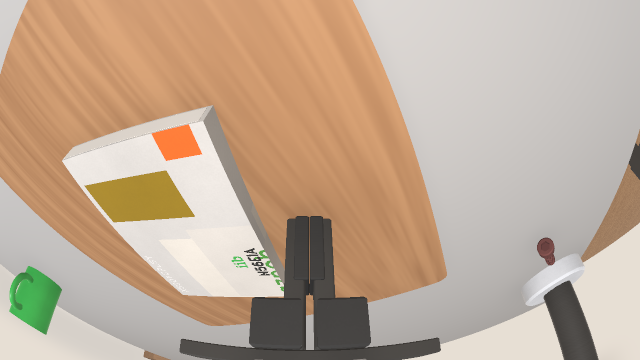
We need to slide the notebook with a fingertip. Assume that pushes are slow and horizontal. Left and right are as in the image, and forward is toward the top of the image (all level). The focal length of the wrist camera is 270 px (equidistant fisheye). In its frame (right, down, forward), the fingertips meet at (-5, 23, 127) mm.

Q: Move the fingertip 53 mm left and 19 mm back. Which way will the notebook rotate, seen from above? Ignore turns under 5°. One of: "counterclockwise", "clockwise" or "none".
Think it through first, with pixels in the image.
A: The push goes from (309, 229) to (215, 249).
In the image, it goes mostly left.
The center of mass is at (188, 236).
The push's line passes below the center of mass.
Pushing left, below the center of mass, turns it clockwise.
Answer: clockwise
